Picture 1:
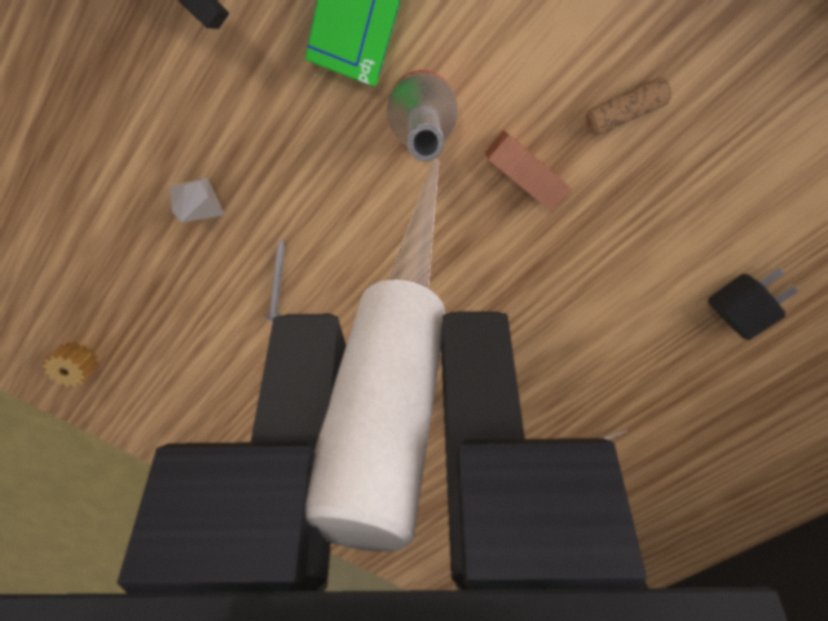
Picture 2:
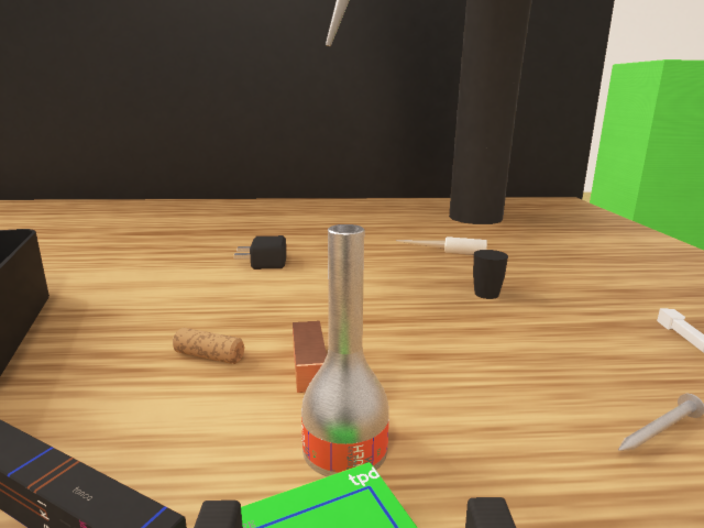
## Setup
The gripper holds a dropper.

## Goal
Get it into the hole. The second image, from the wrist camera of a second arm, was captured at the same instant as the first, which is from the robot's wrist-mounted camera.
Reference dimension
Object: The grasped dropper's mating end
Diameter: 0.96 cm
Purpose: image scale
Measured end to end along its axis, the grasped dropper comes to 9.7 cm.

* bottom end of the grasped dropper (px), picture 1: (435, 161)
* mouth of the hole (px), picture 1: (425, 142)
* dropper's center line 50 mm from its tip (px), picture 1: (406, 292)
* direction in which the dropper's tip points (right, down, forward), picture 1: [0.15, -0.75, 0.64]
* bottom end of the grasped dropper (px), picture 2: (328, 45)
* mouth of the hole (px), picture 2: (346, 228)
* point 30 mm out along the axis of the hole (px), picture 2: (346, 155)
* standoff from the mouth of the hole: 69.6 mm
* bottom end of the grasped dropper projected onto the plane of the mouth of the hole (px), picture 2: (329, 231)
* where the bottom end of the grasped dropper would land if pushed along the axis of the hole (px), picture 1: (428, 121)
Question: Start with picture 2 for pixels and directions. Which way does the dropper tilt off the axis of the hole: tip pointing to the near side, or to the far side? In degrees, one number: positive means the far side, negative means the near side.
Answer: -7
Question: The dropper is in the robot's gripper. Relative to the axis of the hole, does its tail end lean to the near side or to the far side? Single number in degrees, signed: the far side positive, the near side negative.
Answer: 7
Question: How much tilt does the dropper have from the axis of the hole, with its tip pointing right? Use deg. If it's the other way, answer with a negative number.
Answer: -19
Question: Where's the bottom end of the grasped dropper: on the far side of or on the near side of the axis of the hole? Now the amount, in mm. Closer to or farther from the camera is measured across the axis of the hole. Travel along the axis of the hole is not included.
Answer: near side, 5.1 mm
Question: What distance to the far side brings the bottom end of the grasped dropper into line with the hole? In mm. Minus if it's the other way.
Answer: 5.1
